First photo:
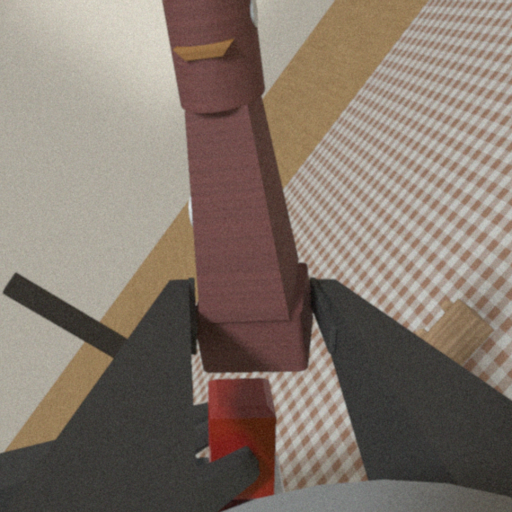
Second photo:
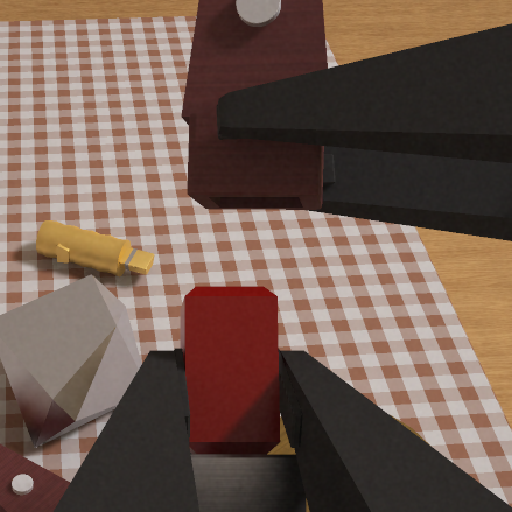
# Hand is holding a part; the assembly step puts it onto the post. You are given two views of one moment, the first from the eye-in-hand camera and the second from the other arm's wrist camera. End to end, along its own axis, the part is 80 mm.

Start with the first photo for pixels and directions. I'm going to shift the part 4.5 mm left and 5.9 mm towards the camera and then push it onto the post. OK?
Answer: No. That move goes the wrong way. Tilt the part's back end 8° right and 3° away from the camera, pivoting on its leading end. Turn it 13° counterclockwise, as seen from its back end. Shift the part 4.5 mm left and 5.9 mm away from the camera. Then push it straight on.
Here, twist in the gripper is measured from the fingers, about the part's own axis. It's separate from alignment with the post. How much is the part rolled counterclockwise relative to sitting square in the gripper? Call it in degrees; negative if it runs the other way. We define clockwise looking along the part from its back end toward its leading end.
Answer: -13
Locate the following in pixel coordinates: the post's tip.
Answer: [240, 391]
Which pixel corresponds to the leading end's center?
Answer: [260, 343]
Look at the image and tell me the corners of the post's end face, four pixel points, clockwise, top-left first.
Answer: [215, 379], [262, 377], [267, 405], [218, 406]
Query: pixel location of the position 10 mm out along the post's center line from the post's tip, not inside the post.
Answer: [241, 357]
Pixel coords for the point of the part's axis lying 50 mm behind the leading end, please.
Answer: [228, 132]
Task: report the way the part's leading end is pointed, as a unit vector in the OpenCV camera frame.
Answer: [0.17, 0.89, 0.43]
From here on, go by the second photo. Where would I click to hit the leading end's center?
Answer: [257, 202]
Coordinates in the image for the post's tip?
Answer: [226, 292]
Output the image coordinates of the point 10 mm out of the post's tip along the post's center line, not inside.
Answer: [225, 237]
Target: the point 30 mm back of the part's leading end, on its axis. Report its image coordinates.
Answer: [262, 39]
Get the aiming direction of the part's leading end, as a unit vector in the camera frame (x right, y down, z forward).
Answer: [-0.03, 1.00, 0.02]
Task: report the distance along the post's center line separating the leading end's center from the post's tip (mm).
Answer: 17.6 mm
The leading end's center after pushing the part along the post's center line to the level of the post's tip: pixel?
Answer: [258, 295]
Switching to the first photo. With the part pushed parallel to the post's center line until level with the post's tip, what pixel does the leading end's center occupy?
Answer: [259, 406]
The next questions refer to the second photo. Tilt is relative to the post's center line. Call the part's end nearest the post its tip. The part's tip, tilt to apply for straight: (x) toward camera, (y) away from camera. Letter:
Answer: x
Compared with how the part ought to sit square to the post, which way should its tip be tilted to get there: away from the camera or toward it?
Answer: Toward it
